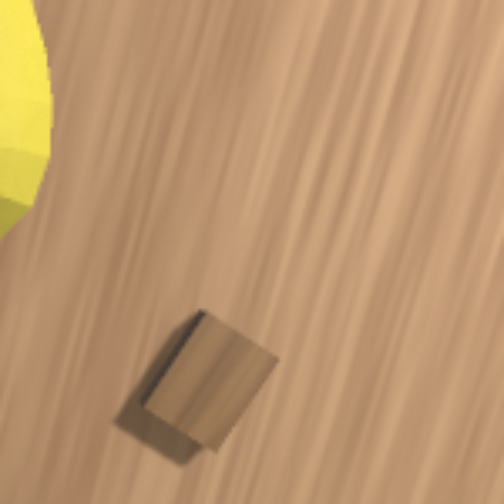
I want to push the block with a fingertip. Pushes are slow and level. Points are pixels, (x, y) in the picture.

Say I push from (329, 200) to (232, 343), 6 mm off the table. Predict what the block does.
It slides along with almost no turn.
